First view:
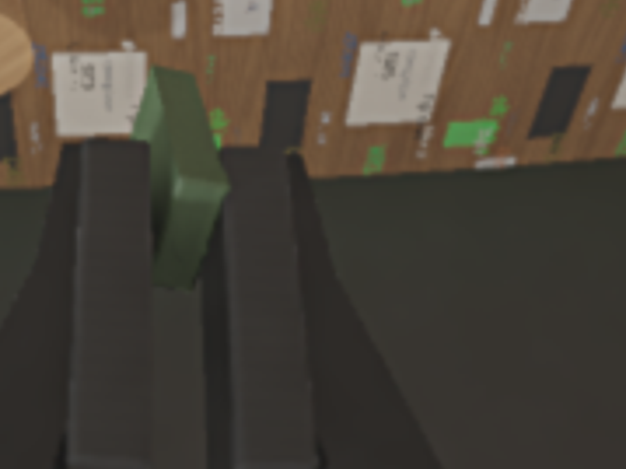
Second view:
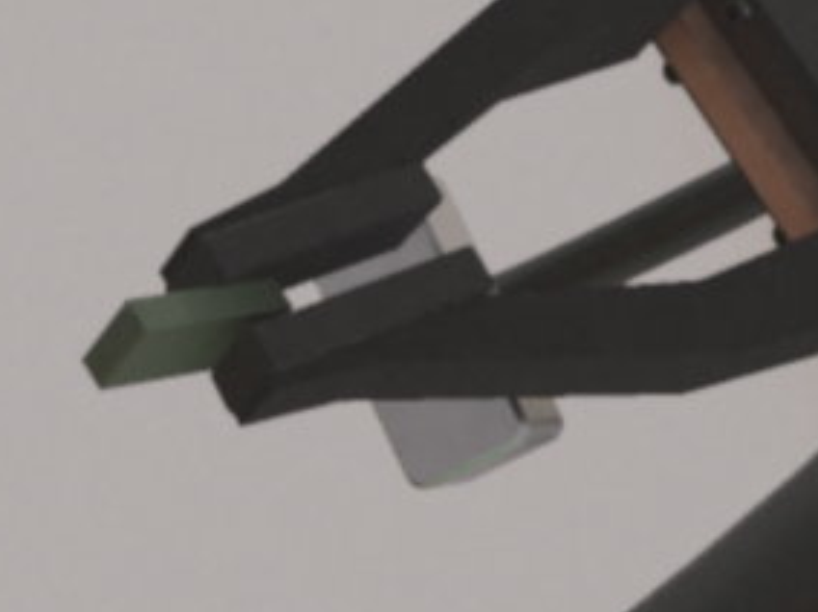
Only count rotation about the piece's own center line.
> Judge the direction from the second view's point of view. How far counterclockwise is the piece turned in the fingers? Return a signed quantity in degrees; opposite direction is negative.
10
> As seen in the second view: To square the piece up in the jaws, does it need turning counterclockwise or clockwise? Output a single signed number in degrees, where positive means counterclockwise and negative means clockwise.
-10
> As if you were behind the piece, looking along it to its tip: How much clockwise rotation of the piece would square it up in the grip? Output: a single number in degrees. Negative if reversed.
-10
